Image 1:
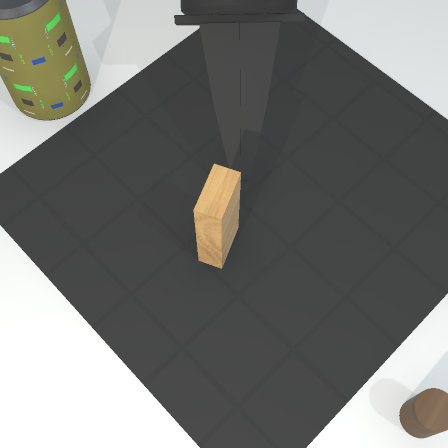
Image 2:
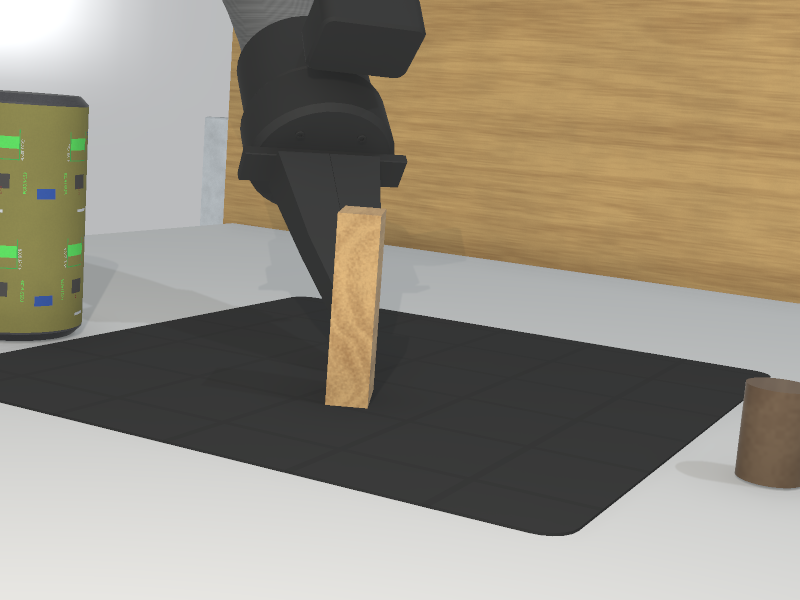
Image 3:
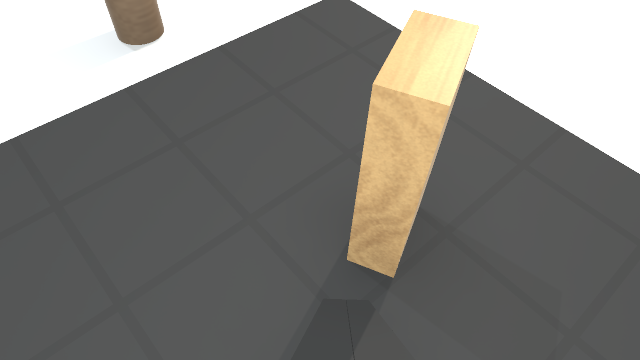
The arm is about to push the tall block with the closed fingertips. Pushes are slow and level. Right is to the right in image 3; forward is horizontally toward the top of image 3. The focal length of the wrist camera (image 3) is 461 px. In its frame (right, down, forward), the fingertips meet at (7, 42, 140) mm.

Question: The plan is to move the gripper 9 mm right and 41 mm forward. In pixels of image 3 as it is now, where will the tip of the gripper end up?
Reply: (365, 209)

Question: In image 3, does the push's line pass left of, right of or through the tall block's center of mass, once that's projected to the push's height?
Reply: Left of it

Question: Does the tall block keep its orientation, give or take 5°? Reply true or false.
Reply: false

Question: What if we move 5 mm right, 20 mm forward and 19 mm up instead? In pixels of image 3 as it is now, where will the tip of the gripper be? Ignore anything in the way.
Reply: (362, 228)

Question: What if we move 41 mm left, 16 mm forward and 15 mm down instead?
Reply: (222, 288)

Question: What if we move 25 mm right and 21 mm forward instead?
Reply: (418, 259)

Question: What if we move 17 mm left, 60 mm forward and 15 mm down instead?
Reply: (295, 190)

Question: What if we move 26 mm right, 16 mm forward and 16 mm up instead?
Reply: (433, 247)

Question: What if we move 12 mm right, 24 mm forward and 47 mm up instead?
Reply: (402, 156)
